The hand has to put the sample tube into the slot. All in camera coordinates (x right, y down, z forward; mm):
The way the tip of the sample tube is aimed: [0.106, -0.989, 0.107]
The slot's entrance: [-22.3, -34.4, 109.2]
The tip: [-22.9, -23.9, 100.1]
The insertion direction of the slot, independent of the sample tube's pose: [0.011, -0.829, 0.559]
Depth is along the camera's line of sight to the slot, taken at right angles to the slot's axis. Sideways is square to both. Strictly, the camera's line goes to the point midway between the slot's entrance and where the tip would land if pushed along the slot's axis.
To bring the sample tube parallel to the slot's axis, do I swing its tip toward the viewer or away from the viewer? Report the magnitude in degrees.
28° away
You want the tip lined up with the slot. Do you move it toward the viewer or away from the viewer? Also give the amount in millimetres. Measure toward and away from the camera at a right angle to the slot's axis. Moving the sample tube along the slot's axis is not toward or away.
1.4 mm away
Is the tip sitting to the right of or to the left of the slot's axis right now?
Left
